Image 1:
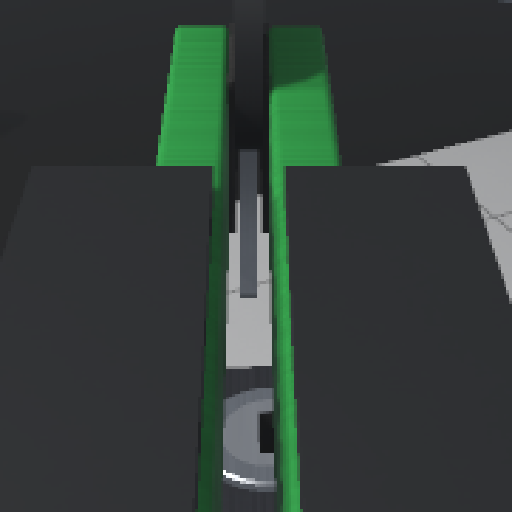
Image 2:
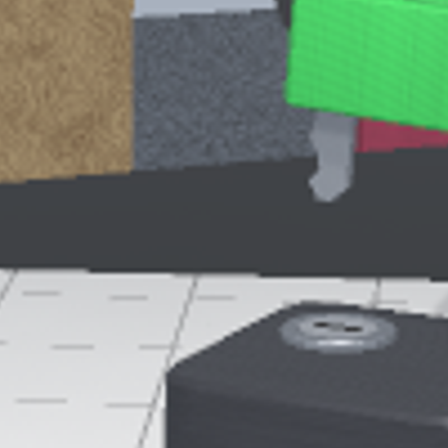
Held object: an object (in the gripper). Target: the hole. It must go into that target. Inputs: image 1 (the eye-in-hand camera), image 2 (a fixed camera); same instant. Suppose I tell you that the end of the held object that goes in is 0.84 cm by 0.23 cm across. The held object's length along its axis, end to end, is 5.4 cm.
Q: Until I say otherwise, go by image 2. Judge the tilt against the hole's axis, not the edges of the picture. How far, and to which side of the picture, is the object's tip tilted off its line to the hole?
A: 4° to the left

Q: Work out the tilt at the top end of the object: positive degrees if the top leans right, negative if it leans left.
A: +4°

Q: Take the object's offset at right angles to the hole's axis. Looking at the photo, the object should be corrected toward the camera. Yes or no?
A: No

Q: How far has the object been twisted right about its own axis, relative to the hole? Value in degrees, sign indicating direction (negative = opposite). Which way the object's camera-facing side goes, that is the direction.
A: 0
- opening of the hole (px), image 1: (269, 431)
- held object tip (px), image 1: (248, 292)
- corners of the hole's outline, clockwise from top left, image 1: (259, 411), (278, 411), (280, 452), (259, 453)
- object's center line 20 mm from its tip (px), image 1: (248, 172)
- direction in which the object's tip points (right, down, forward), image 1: [0.00, 0.88, 0.48]
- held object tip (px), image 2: (326, 199)
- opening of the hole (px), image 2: (338, 327)
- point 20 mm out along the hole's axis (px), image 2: (340, 220)
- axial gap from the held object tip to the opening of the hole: 24 mm
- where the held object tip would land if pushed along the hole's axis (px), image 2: (323, 328)
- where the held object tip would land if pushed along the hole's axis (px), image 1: (257, 422)

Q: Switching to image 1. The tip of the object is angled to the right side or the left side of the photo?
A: It is angled to the left side.

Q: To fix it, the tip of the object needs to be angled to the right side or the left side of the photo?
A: It needs to be angled to the right side.

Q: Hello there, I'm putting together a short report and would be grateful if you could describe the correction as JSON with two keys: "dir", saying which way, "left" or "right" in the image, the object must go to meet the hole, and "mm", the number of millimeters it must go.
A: {"dir": "right", "mm": 2}
